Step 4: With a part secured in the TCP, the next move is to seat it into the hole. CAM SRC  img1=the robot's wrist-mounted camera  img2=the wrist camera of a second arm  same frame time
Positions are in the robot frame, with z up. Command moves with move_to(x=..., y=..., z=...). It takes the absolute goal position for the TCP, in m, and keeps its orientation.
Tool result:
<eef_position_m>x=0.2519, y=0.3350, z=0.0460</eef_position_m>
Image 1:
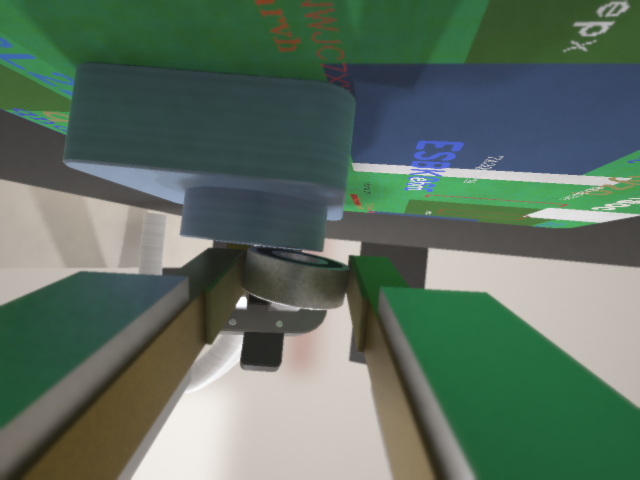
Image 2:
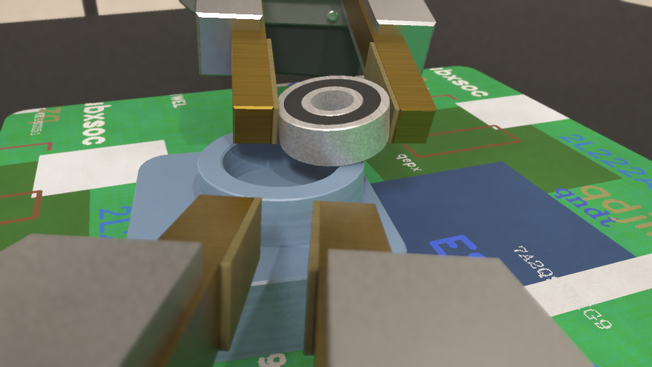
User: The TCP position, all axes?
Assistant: x=0.2519, y=0.3350, z=0.0460
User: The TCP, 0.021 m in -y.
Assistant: move_to(x=0.2519, y=0.3140, z=0.0460)
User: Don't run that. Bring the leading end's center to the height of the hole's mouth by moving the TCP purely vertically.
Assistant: move_to(x=0.2519, y=0.3350, z=0.0435)
